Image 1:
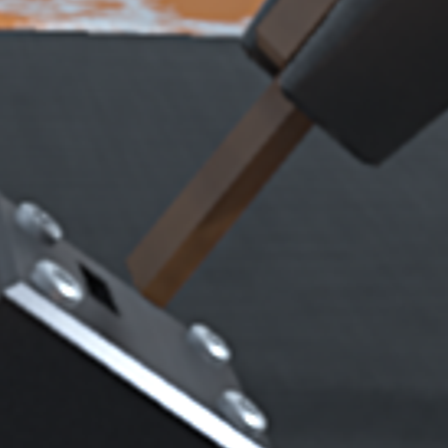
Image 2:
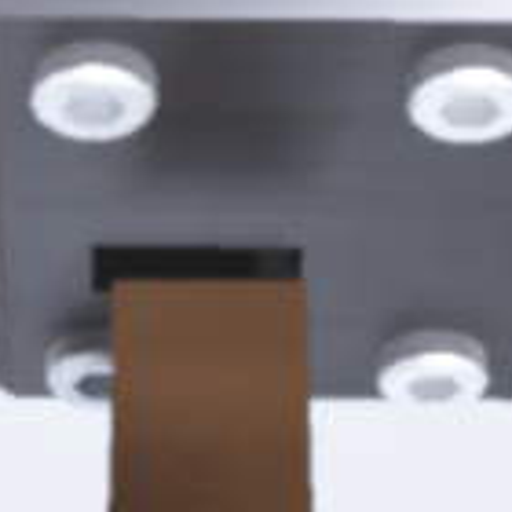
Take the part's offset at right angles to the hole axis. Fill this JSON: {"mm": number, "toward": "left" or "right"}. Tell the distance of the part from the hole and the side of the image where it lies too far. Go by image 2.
{"mm": 1, "toward": "right"}

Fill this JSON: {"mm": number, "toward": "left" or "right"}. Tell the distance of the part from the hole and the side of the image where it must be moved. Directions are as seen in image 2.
{"mm": 1, "toward": "left"}

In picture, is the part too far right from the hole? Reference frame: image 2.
Yes

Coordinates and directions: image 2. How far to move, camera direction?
3 mm away from the camera.
